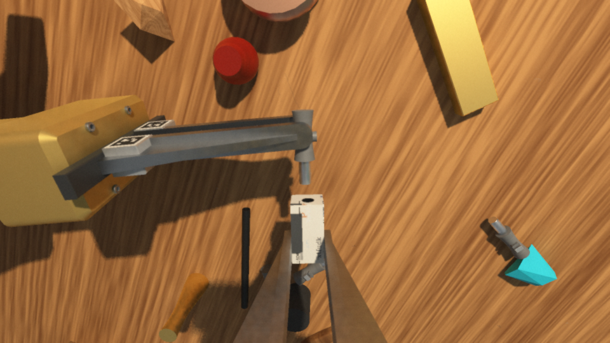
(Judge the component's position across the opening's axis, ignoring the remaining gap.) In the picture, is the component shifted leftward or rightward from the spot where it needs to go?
It's shifted leftward.
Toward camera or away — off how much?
4 mm away from the camera.
